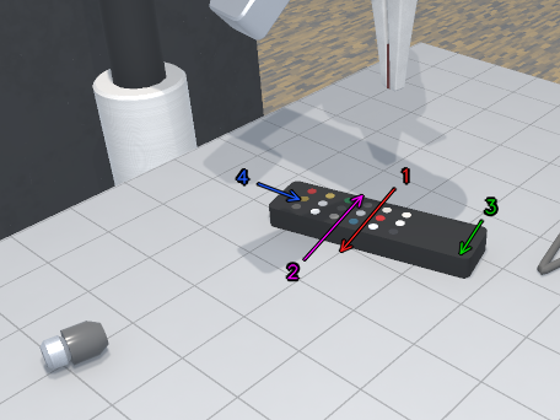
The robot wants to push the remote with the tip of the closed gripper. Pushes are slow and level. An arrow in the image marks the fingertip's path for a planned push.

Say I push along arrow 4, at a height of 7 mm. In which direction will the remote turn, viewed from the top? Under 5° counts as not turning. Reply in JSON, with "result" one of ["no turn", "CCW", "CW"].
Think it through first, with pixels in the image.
The push goes from (258, 183) to (298, 199).
In the image, it goes mostly right.
The center of mass is at (375, 226).
The push's line passes through the center of mass.
Pushing right, through the center of mass, slides it with almost no turn.
Answer: {"result": "no turn"}
